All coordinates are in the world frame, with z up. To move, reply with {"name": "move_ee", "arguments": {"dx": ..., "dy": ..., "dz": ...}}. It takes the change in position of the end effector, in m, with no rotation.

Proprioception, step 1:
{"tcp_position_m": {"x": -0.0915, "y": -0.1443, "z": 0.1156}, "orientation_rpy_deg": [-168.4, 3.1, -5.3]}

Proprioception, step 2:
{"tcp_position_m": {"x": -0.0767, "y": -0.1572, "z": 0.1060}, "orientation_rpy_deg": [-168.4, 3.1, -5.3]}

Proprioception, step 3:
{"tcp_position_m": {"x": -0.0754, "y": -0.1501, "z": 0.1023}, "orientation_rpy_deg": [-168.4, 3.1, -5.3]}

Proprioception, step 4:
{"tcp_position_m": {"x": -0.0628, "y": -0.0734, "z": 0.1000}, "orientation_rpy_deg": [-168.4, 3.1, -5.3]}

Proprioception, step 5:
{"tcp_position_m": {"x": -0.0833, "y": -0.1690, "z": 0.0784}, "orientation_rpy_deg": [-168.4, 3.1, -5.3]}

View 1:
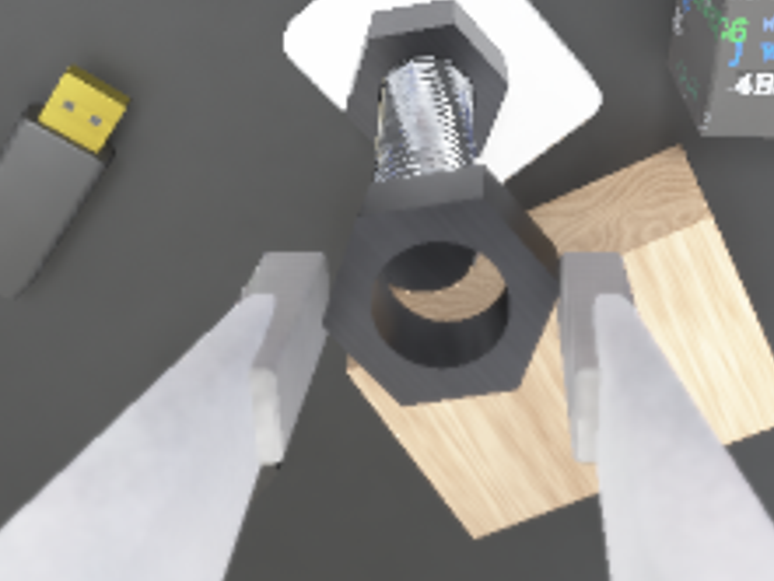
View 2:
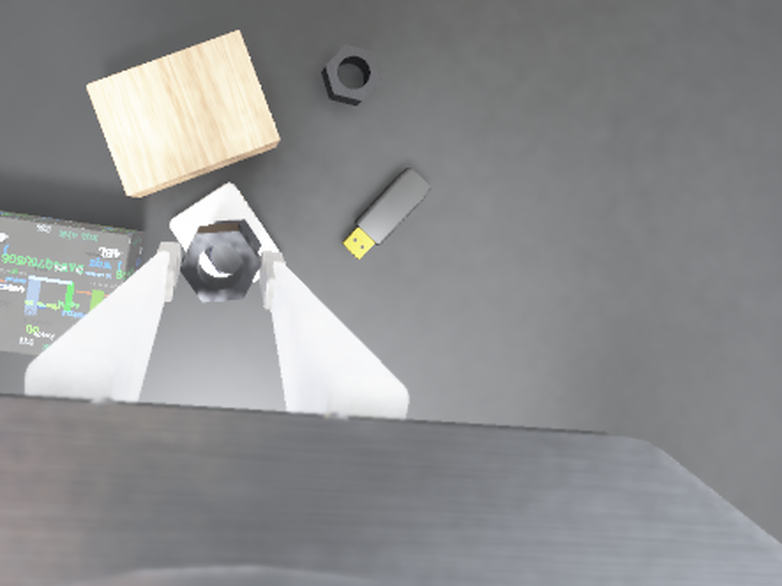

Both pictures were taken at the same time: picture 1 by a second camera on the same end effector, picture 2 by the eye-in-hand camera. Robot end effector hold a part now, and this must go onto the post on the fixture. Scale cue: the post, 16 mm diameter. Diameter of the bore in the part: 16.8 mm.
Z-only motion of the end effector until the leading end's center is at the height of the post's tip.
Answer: {"name": "move_ee", "arguments": {"dx": 0.0000, "dy": 0.0000, "dz": -0.0041}}
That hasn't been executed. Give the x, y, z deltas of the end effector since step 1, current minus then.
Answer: {"x": 0.0082, "y": -0.0247, "z": -0.0372}
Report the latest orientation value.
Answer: [-168.4, 3.1, -5.3]
